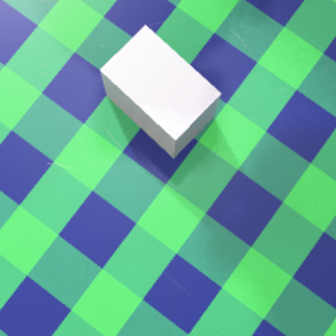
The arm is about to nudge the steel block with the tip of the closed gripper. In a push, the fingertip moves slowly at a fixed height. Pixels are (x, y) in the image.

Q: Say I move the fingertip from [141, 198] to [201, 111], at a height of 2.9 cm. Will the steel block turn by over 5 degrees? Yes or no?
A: Yes
